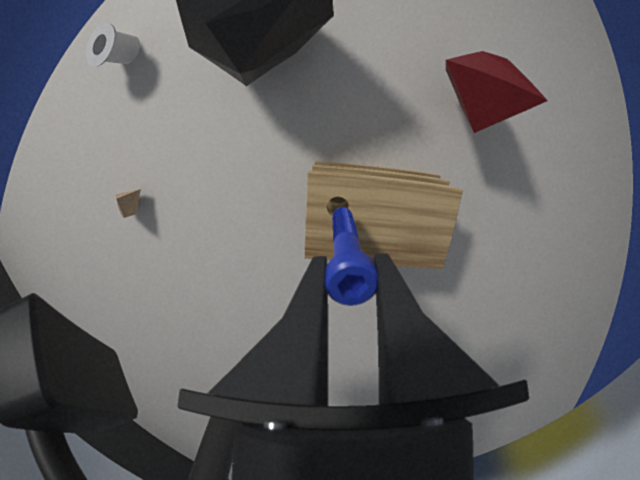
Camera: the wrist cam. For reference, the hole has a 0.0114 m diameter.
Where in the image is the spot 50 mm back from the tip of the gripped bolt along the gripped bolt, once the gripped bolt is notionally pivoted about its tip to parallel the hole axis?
[341, 272]
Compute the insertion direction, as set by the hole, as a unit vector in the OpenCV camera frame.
[0.08, -0.42, 0.90]
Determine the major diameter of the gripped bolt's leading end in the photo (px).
20 px
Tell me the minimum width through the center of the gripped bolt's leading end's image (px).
19 px
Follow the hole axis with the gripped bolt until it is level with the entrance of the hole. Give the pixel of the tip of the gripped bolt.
[342, 211]
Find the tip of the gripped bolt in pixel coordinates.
[342, 216]
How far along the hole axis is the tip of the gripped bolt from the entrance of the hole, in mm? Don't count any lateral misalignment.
8 mm
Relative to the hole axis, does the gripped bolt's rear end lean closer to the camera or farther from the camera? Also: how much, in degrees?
closer, 0.5°
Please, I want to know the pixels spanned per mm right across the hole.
2.0
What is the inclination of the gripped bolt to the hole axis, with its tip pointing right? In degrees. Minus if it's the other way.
-3.0
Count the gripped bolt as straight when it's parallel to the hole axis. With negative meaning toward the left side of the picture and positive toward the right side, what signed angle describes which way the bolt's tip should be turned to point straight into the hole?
+3.0°
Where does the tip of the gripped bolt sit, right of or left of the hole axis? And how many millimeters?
right, 2 mm
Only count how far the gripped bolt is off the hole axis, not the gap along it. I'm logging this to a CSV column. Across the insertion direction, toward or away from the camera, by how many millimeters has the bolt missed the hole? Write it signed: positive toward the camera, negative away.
-2
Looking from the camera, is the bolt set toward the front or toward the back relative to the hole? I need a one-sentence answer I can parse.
It is set toward the back.
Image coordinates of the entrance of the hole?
[337, 207]
